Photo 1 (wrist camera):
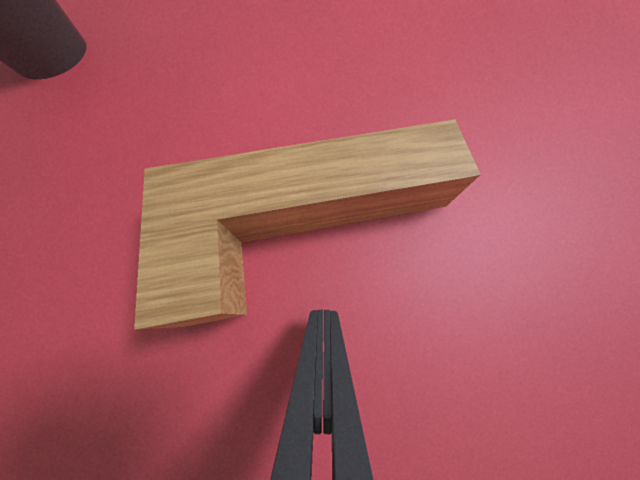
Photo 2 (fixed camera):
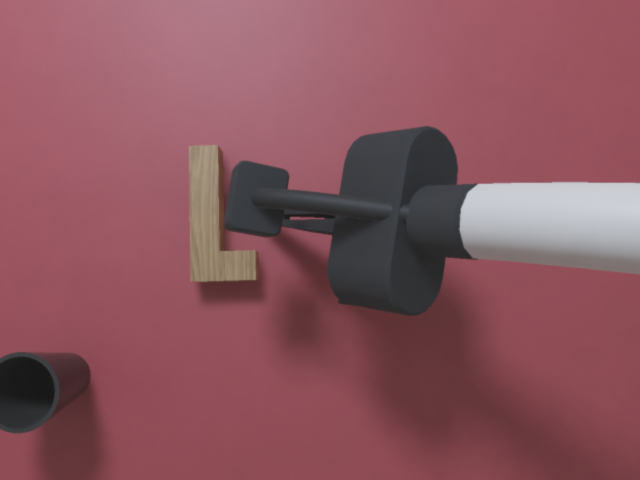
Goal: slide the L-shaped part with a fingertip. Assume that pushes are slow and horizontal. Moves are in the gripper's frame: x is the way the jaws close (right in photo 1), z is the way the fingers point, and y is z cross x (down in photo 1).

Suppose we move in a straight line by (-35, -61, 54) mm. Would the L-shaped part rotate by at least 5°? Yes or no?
Yes

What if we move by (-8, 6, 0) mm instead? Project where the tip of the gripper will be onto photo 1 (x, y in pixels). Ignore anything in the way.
(302, 329)
